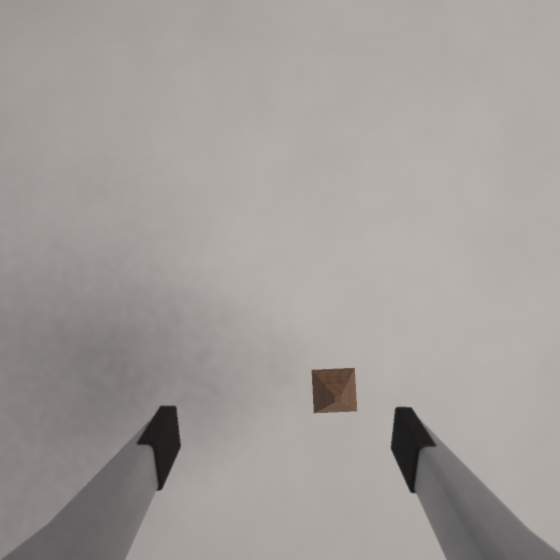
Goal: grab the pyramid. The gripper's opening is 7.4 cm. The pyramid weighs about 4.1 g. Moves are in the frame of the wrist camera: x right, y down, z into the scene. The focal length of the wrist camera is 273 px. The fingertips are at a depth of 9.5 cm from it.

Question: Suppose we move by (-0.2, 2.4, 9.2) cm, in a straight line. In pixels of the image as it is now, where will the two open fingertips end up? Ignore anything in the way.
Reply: (225, 389) and (333, 389)

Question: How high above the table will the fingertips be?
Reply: -0.1 cm

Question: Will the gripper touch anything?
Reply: Yes.
